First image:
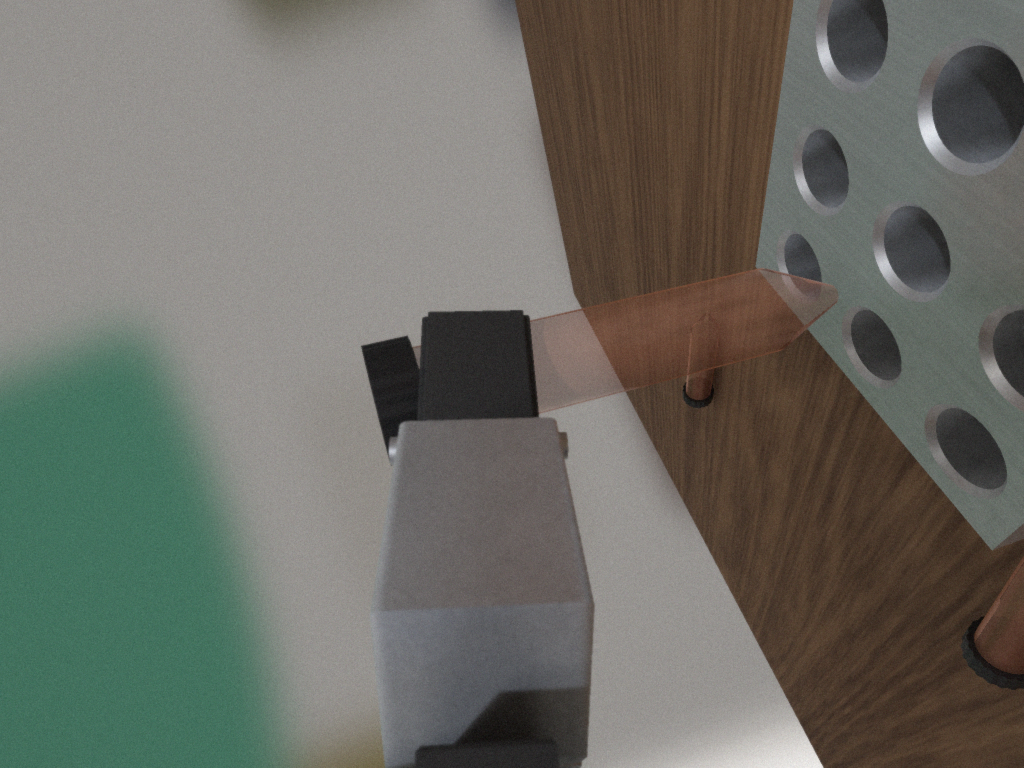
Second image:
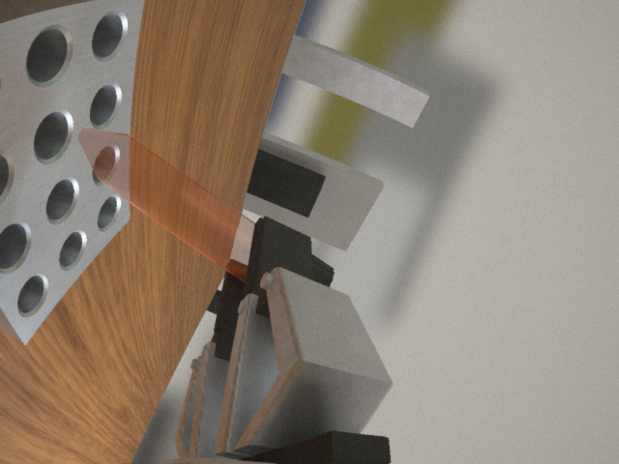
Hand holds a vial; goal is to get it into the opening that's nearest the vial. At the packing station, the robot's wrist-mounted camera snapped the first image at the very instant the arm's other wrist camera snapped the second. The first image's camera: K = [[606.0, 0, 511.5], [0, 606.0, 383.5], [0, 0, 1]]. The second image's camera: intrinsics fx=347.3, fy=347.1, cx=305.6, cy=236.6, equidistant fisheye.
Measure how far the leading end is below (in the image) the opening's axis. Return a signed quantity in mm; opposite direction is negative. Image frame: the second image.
-6
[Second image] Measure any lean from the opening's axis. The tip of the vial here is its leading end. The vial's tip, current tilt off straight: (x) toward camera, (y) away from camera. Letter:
x
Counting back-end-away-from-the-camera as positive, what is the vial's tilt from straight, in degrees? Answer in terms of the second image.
7.0 degrees
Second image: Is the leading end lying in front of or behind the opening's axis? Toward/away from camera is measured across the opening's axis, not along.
in front
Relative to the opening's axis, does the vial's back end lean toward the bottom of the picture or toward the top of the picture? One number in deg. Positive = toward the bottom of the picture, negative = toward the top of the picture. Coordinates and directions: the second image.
12.0
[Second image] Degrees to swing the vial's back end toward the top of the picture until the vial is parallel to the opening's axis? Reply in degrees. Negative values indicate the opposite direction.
12.0
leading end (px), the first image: (830, 294)
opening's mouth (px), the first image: (908, 252)
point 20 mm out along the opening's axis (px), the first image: (838, 278)
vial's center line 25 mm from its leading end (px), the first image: (753, 313)
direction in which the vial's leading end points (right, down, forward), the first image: [0.95, -0.24, 0.21]
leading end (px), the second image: (82, 133)
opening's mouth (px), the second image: (54, 137)
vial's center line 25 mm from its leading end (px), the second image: (120, 161)
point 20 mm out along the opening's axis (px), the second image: (81, 148)
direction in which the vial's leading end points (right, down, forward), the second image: [-0.81, -0.56, -0.16]
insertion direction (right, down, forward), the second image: [-0.92, -0.38, -0.04]
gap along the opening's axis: 20 mm
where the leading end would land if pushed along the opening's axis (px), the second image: (54, 122)
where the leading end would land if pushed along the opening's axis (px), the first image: (897, 270)
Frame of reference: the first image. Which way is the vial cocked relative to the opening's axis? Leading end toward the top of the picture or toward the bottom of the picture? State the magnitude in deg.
5.8° down
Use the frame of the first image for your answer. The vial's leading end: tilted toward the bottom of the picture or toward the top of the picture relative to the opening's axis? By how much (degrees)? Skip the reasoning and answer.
5.8° down
